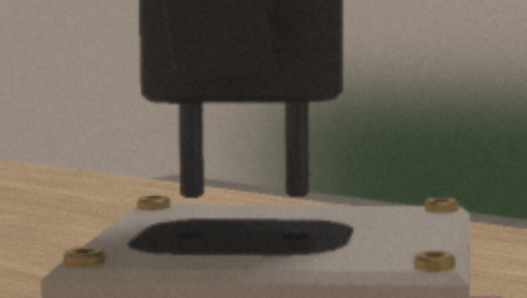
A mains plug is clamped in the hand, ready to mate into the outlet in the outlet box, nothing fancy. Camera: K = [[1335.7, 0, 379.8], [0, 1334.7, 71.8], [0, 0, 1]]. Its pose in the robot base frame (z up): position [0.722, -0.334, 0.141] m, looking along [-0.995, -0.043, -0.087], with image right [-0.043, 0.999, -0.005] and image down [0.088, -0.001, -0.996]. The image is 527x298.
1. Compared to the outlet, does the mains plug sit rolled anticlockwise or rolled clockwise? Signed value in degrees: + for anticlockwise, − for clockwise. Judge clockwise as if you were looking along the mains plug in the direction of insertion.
+5
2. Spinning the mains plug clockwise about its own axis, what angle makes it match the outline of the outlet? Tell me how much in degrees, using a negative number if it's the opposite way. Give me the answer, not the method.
+5
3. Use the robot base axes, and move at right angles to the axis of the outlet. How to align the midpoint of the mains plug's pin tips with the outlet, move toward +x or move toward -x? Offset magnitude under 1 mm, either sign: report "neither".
+x
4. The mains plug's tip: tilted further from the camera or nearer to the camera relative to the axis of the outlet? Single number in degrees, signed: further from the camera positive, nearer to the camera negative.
0
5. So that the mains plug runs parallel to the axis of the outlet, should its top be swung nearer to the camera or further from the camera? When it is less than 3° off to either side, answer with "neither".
neither
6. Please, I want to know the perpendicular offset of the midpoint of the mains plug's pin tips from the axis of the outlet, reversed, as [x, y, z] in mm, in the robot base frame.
[3.1, 0.0, 0.0]
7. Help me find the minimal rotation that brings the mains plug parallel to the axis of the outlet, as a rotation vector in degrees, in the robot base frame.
[0, 0, 0]
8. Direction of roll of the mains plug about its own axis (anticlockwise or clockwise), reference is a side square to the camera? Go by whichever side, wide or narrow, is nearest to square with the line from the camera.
clockwise
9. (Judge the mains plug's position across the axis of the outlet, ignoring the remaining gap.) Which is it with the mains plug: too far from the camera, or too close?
Too far from the camera, 3 mm.
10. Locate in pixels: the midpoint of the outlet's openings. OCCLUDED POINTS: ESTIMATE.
(243, 235)
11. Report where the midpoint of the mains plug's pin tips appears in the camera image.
(244, 195)
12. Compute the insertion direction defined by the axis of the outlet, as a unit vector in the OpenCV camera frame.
[0.00, 1.00, 0.09]
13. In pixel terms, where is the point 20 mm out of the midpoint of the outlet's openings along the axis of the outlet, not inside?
(241, 124)
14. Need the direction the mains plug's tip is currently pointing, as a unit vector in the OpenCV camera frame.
[0.00, 1.00, 0.09]
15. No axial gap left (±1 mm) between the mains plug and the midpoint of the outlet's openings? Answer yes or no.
no
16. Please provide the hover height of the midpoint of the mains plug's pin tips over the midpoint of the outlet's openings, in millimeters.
7 mm
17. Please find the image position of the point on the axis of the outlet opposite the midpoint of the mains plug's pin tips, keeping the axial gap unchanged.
(242, 198)
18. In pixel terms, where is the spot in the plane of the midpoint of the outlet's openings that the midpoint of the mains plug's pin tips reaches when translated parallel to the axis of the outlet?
(245, 232)
